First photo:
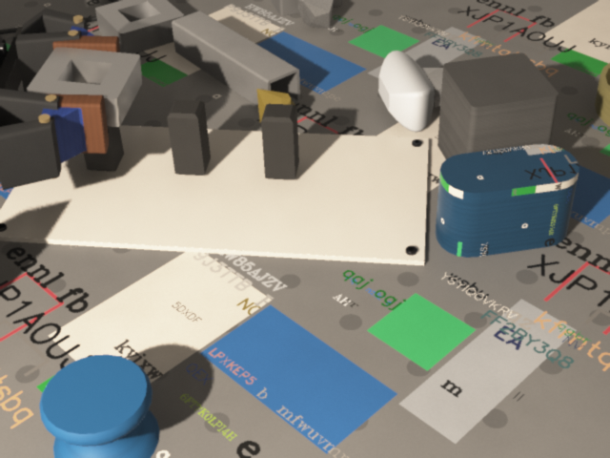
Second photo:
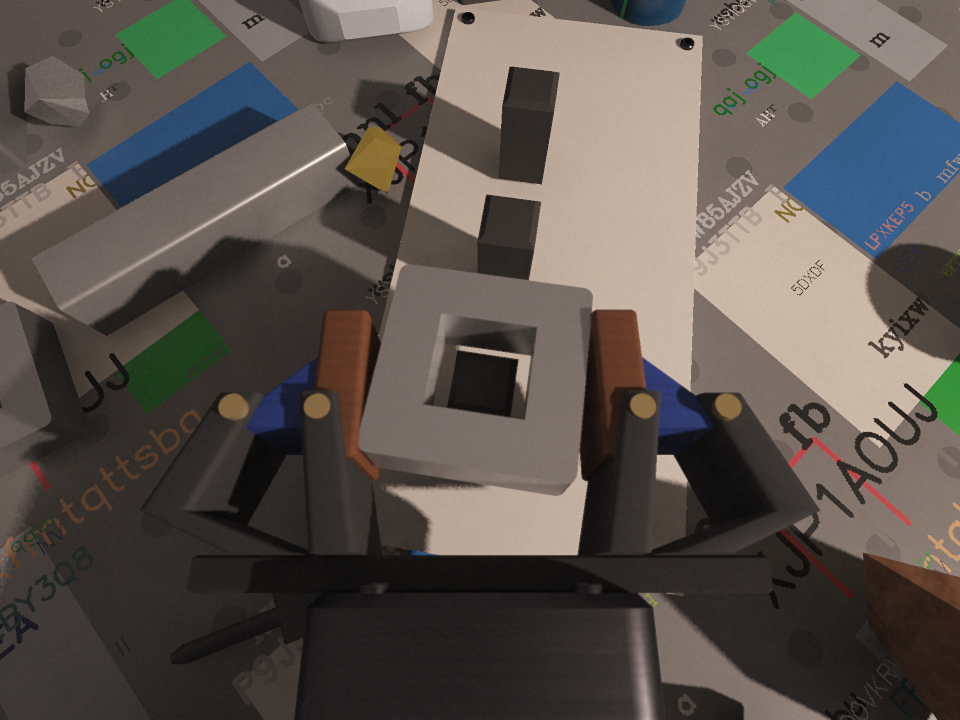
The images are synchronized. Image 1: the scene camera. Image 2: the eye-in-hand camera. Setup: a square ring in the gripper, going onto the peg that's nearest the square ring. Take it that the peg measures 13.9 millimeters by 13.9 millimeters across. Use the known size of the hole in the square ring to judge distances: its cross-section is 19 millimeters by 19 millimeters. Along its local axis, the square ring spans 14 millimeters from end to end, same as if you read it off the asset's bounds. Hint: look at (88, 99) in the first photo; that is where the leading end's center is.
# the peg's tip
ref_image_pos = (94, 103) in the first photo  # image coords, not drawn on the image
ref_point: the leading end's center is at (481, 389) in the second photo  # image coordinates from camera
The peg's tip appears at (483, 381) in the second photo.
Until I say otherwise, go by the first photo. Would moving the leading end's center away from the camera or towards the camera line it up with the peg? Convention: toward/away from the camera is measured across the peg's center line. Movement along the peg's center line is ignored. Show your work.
The first photo: leading end at (88, 99), peg at (94, 103)
The second photo: leading end at (481, 389), peg at (483, 381)
Let g be the gap along the axis, d the offset away from the first photo's camera, and s the offset to the right in the first photo
s ≈ -2.1 mm
In the first photo it looks 1.9 mm out along the axis: 0.87 g + 0.5 d = 1.9
In the second photo it looks -0.4 mm across the axis (right is positive): -0.97 d - 0.26 s = -0.4
Solving: g = 1.6 mm, d = 1.0 mm
Final answer: towards
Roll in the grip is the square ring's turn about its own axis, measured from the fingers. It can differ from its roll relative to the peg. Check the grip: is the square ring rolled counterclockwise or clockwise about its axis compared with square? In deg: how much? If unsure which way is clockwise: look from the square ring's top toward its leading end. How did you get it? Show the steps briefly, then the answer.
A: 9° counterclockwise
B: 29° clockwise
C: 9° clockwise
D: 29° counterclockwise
Across its leading end, its midline runs from (45, 95) to (131, 104)
Square in the fingers, that would run from (44, 99) to (133, 100)
So it's rolled about 9° clockwise
Final answer: C
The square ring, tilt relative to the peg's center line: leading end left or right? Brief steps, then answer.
Leading end at (88, 99)
10 mm back along its center line: (86, 80)
If it were straight, that would be at (84, 80)
The difference has a component of 1.6 px right
At about 2.31 px/mm, that's 1.6 / 2.31 = 0.7 mm
Its top leans asin(0.7 / 10) = 4° that way, so its leading end points left
Final answer: left
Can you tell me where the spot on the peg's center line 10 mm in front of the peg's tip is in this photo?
(90, 83)
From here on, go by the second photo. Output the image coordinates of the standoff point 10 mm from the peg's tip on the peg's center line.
(483, 367)
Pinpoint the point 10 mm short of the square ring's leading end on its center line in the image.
(481, 372)
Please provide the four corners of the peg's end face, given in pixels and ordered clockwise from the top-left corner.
(462, 355), (511, 362), (504, 409), (454, 402)
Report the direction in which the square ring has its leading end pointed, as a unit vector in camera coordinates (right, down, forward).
[0.00, 0.39, 0.92]
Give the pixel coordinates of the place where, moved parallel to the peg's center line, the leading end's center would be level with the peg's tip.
(481, 391)
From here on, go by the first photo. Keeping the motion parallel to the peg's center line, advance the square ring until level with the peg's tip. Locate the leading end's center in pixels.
(89, 102)
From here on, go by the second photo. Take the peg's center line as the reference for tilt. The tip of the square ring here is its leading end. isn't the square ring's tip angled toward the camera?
yes
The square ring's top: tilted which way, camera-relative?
Away from the camera.
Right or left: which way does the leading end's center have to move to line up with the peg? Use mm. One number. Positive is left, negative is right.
-0.4
